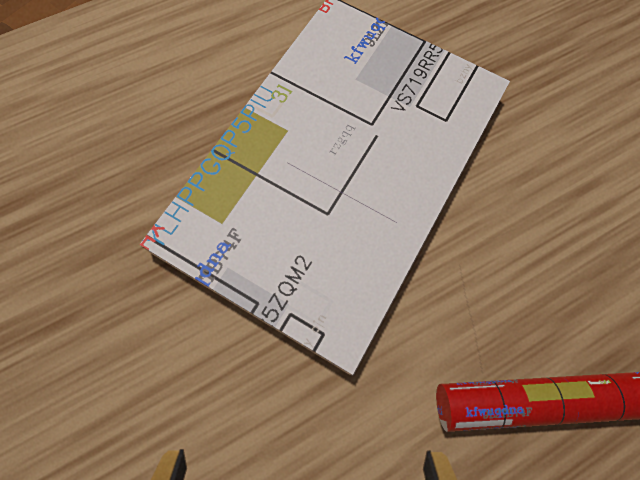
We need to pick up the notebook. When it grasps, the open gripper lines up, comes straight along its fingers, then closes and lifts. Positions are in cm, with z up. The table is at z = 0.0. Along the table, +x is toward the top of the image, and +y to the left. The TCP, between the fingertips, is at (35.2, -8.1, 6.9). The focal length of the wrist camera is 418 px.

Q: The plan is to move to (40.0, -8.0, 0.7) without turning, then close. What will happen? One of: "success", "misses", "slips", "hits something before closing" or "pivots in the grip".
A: hits something before closing

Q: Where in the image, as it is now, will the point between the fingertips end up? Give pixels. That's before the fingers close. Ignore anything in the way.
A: (306, 292)

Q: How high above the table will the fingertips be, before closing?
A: 0.7 cm

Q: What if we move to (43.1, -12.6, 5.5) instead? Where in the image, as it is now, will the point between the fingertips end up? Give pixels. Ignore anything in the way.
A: (457, 163)
